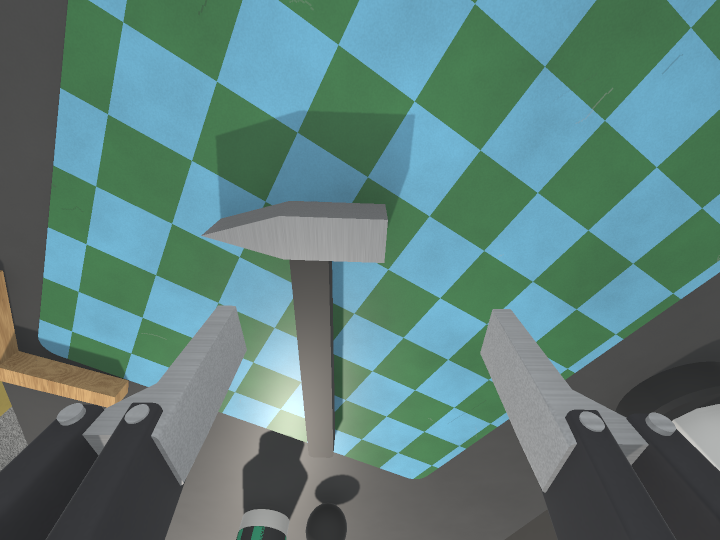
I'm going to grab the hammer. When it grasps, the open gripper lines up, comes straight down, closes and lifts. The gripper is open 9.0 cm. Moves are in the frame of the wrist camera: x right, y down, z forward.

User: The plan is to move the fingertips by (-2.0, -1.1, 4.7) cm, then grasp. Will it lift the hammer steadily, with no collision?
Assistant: No

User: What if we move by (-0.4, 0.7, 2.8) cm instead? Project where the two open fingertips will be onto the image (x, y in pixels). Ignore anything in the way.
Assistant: (256, 332) and (451, 335)

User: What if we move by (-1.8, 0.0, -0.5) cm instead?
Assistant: (185, 332) and (440, 335)

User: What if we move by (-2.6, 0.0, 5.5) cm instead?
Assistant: (233, 309) and (396, 311)

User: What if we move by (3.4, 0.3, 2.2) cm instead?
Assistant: (337, 327) and (542, 329)
